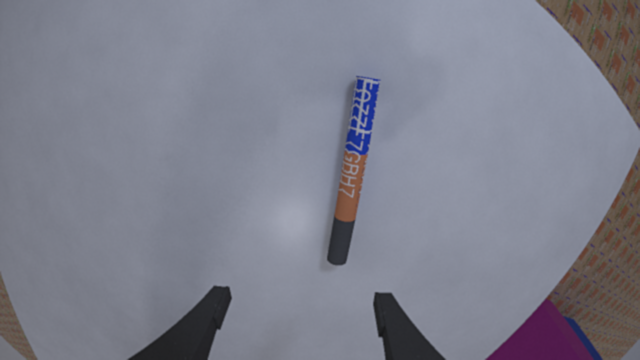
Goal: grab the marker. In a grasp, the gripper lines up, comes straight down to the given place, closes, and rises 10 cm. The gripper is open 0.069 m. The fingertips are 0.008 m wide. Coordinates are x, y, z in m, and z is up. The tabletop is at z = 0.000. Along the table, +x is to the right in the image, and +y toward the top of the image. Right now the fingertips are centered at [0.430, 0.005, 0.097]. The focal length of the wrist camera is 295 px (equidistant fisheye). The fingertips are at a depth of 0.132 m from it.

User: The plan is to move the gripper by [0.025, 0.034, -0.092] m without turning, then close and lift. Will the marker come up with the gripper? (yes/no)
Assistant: yes
